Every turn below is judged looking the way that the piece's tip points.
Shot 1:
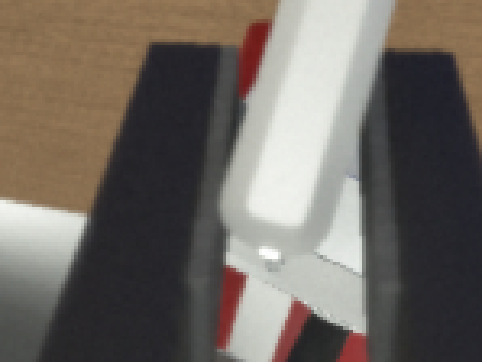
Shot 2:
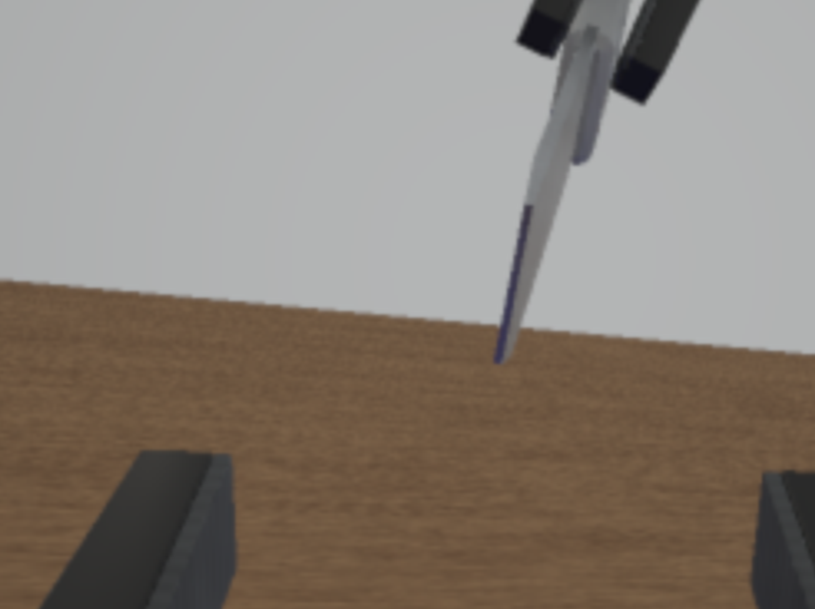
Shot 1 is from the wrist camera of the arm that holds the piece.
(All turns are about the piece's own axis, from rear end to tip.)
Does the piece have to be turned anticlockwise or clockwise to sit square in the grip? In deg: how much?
anticlockwise, 15°
